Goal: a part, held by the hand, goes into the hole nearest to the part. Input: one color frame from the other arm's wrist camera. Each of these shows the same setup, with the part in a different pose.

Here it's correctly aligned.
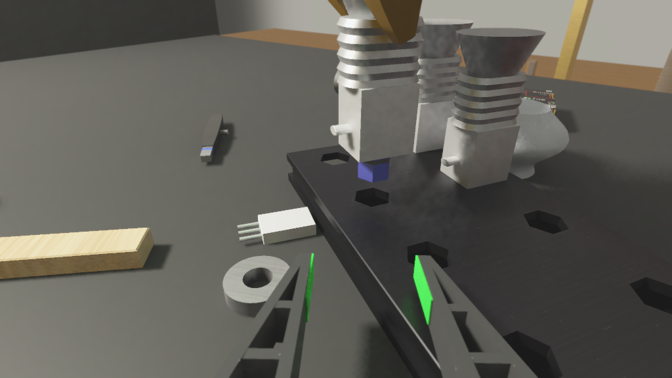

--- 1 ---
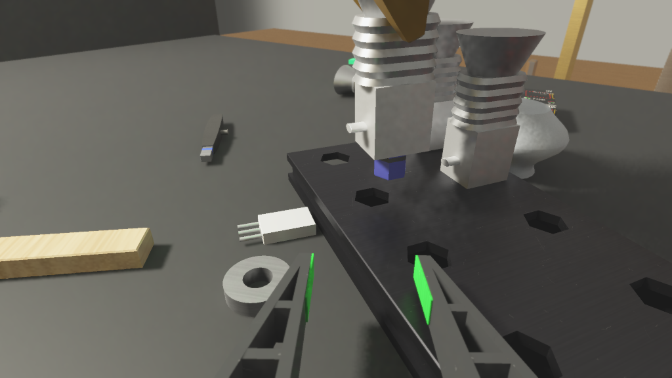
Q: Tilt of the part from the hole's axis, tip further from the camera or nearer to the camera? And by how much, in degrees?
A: 1° further
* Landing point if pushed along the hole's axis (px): (388, 196)

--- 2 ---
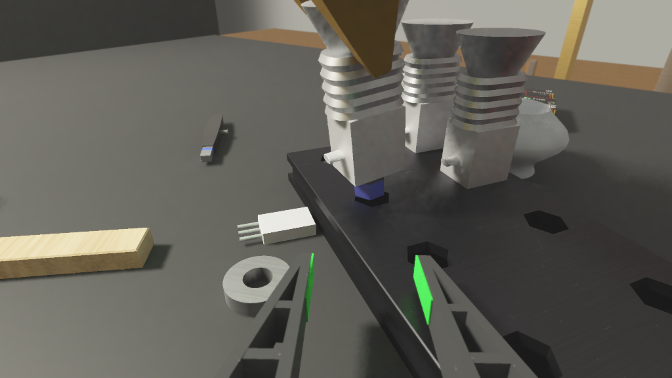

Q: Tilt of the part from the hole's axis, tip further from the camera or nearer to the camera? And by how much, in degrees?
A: 5° further
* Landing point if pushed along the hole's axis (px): (369, 194)

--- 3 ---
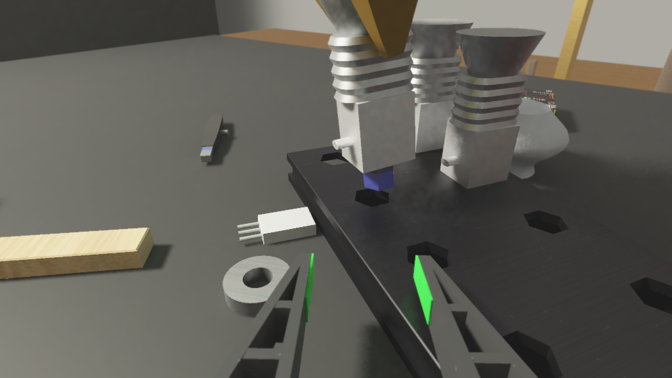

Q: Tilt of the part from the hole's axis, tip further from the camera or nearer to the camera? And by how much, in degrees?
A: 0°
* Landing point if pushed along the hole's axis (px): (378, 195)

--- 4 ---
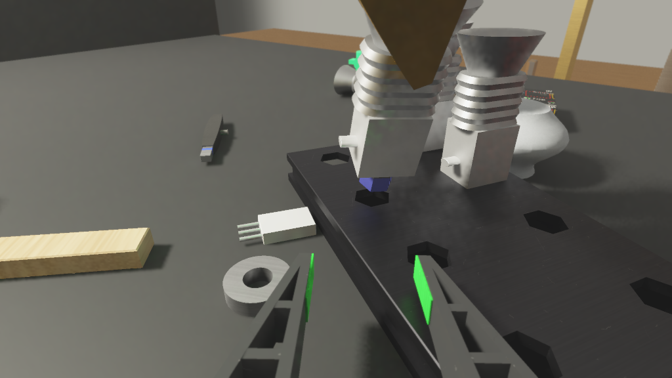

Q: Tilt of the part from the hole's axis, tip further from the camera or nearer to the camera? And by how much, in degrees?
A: 14° further
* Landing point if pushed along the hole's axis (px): (374, 193)

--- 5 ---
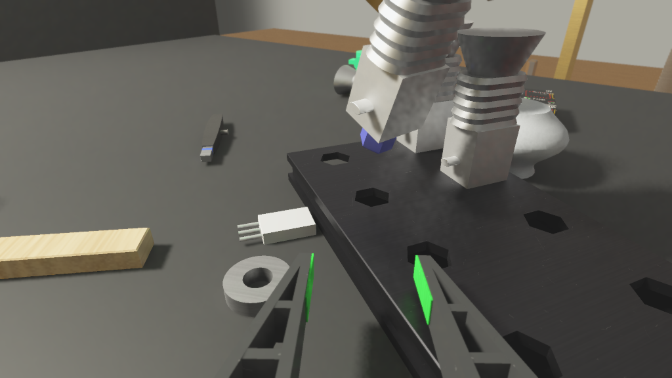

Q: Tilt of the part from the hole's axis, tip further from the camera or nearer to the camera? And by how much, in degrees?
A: 17° further
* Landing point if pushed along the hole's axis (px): (372, 191)

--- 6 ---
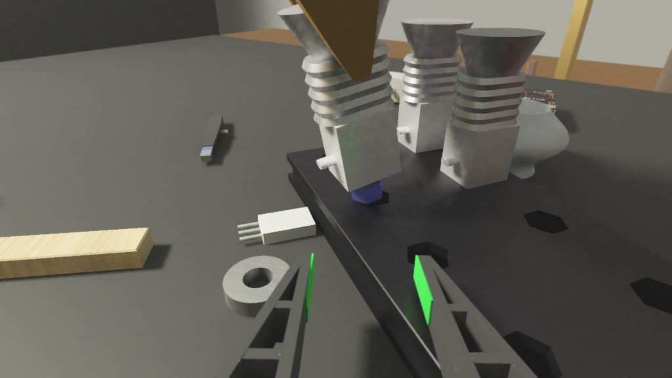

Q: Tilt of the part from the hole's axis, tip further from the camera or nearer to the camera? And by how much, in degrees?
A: 6° further
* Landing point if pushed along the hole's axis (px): (367, 197)

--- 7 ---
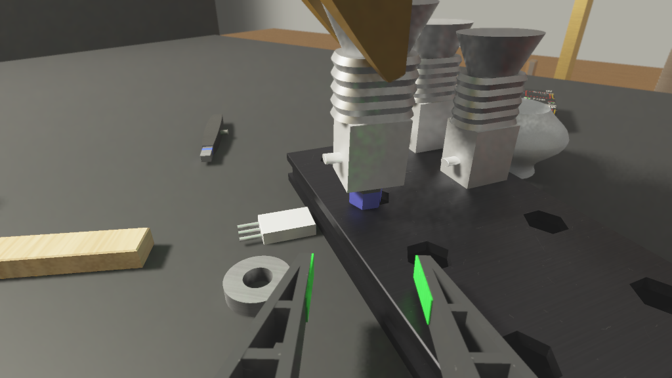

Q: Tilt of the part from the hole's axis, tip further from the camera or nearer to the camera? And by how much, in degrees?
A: 3° further
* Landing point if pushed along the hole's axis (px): (365, 201)
